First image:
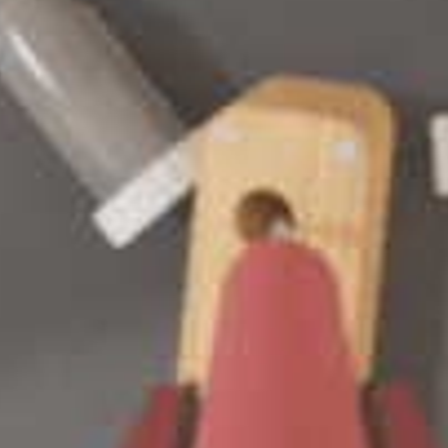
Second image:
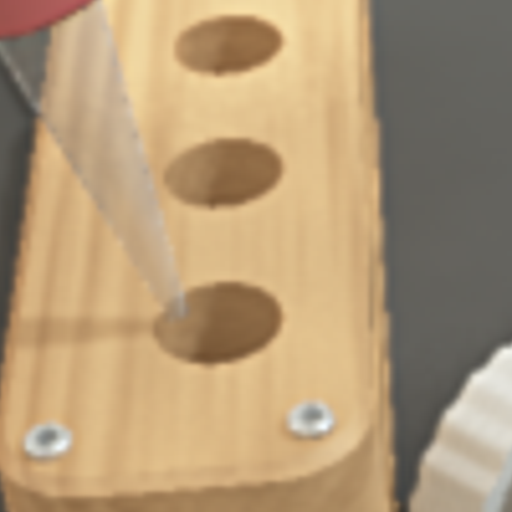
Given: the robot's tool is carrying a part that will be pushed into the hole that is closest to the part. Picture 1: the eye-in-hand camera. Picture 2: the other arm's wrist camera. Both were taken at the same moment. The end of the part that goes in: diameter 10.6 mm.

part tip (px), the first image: [280, 224]
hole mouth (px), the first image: [263, 219]
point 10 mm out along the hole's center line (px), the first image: [252, 234]
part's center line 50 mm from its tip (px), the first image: [280, 325]
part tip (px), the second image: [177, 314]
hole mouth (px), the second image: [218, 322]
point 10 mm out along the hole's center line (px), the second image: [205, 238]
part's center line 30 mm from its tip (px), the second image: [63, 56]
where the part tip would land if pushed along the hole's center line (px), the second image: [179, 325]
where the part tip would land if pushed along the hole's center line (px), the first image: [282, 222]

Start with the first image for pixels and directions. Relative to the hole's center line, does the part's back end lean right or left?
right

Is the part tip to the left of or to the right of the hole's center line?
right

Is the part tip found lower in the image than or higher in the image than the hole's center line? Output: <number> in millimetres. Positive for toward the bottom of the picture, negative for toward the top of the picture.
+0.4
